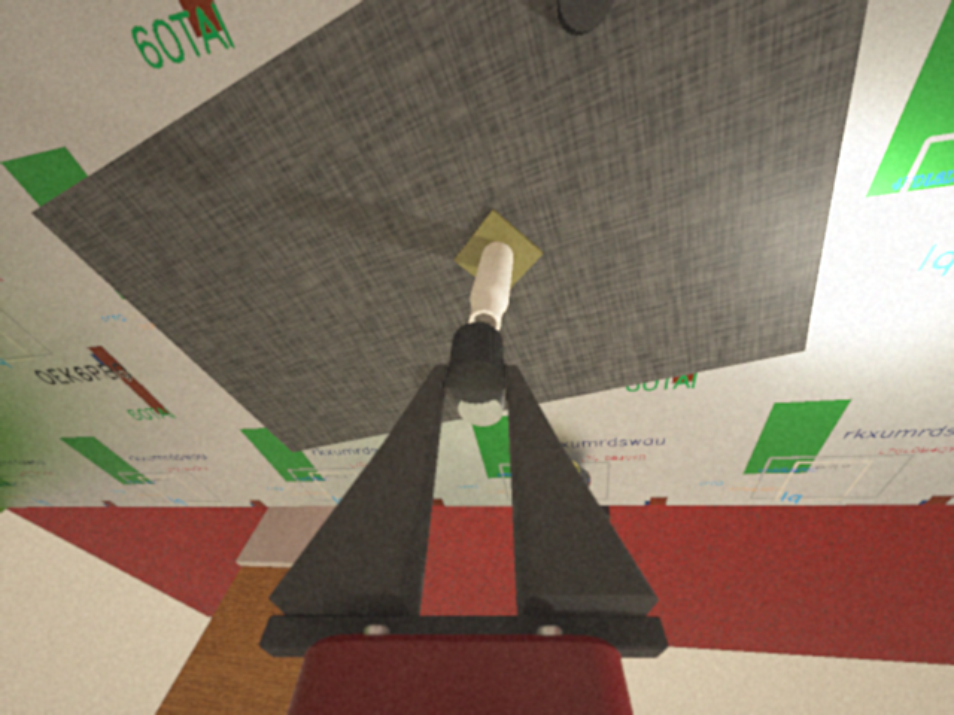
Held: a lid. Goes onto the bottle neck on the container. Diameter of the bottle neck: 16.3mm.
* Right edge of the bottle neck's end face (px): [499, 327]
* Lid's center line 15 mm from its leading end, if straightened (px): [473, 363]
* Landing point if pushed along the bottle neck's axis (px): [483, 315]
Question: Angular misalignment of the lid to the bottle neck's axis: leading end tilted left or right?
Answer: Left
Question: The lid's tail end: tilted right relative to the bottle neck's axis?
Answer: Yes
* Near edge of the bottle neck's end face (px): [487, 310]
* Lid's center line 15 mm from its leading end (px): [476, 363]
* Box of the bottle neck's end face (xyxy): [468, 310, 499, 336]
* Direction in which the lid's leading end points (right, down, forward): [0.00, -0.64, 0.77]
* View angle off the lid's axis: 35.4°
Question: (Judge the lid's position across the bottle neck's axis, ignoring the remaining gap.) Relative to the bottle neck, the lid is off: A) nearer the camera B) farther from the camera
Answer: A
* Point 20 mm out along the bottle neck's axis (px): [479, 346]
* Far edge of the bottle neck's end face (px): [481, 336]
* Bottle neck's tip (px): [484, 323]
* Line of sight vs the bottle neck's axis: 33.0°
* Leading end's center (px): [477, 343]
